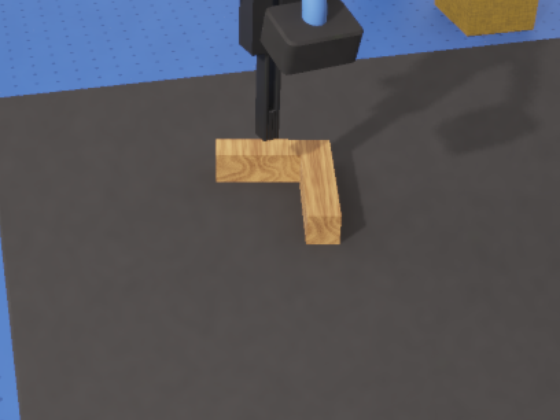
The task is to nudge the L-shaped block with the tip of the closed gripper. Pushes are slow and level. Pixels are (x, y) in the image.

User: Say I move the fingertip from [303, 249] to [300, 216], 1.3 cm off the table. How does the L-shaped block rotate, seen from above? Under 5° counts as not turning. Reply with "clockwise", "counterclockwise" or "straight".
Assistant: straight
